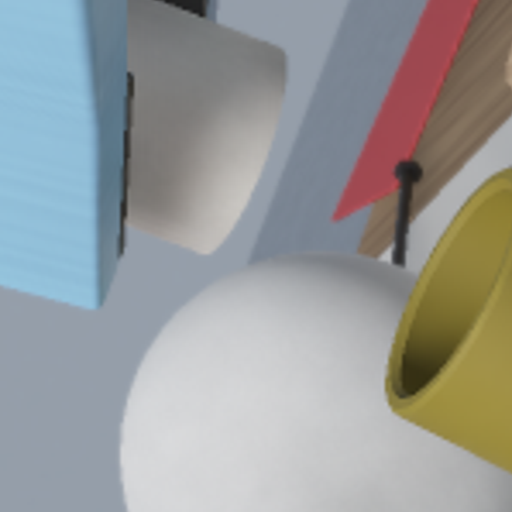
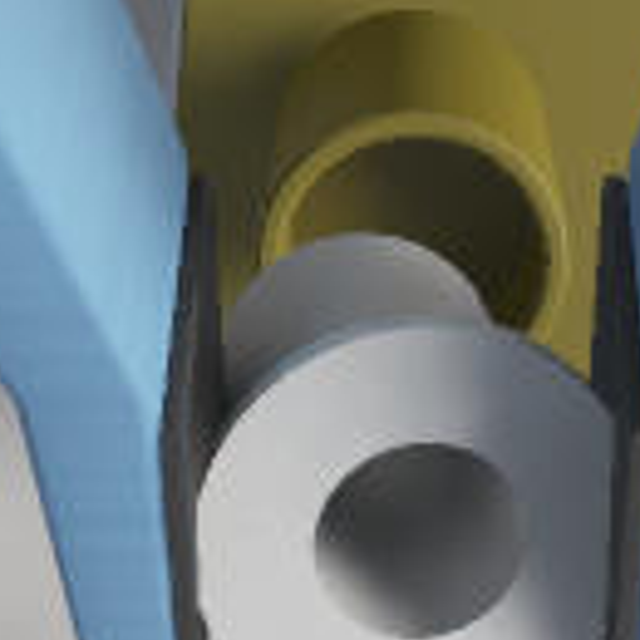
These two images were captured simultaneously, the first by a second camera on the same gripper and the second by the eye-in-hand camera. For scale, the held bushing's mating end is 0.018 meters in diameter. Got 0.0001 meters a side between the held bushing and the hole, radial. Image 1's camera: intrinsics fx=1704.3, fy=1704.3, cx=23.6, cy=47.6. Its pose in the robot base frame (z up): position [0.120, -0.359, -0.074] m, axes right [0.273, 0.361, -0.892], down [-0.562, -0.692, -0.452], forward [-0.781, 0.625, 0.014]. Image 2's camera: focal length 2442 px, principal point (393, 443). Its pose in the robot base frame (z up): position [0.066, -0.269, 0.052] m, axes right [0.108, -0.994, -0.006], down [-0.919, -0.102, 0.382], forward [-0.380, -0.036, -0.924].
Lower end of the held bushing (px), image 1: (240, 150)
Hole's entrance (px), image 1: (450, 287)
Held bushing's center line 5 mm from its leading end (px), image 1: (183, 128)
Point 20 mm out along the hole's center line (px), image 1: (226, 173)
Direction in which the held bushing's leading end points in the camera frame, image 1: [0.93, 0.35, 0.09]
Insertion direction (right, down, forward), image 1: [0.89, 0.45, -0.01]
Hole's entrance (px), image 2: (412, 266)
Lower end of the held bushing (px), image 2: (356, 370)
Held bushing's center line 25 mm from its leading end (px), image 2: (417, 534)
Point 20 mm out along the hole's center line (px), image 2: (412, 366)
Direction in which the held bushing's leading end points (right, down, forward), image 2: [-0.15, -0.38, 0.91]
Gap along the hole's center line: 19.6 mm
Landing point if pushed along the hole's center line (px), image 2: (361, 272)
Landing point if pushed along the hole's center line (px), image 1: (454, 258)
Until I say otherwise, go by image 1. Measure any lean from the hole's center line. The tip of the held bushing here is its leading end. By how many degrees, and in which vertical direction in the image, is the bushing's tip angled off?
6° up
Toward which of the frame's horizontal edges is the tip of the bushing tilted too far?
Toward the top edge
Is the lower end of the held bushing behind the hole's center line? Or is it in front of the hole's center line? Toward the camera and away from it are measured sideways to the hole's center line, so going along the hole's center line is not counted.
Behind
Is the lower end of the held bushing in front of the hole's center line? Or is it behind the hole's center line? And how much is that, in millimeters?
Behind, 2.8 mm
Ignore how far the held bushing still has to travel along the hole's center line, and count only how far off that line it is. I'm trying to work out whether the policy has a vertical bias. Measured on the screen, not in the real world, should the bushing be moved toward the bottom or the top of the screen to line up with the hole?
Bottom
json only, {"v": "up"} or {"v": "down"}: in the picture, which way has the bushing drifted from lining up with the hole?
{"v": "up"}
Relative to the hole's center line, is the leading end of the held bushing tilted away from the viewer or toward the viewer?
Away
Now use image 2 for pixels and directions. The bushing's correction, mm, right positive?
3.5 mm
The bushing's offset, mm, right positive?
-3.5 mm
